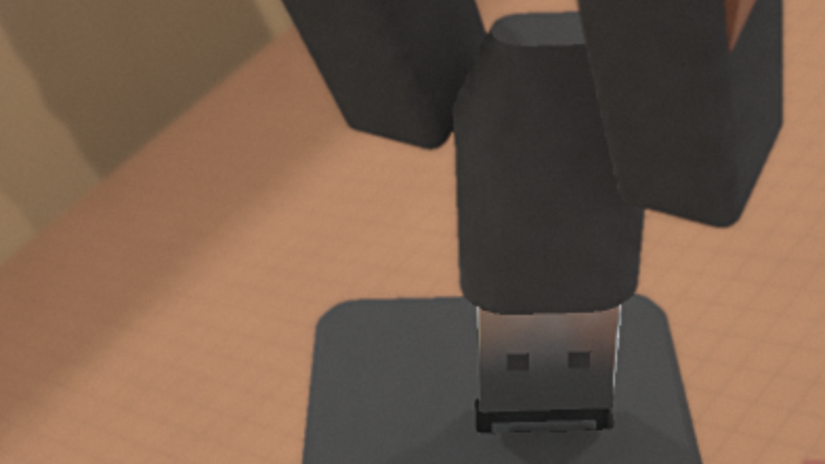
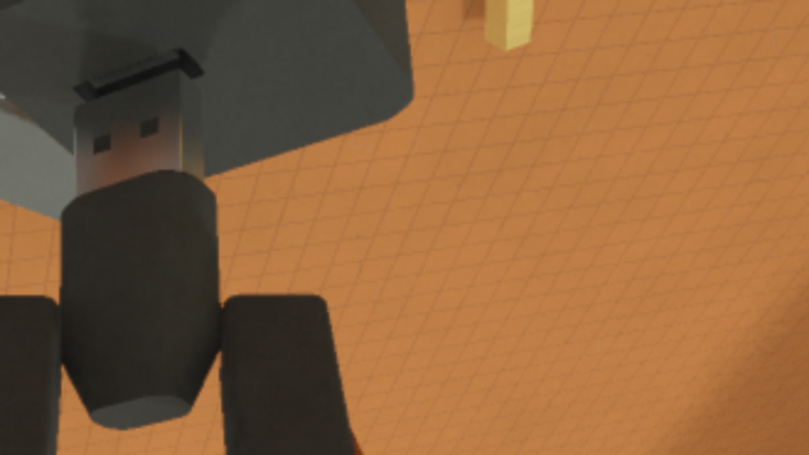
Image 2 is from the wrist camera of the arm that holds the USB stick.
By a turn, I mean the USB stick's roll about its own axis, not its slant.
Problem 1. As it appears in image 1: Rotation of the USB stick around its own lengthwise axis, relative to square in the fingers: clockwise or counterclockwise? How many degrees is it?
30.9° counterclockwise
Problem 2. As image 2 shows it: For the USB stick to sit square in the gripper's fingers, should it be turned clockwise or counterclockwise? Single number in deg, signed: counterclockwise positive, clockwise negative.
-30.9
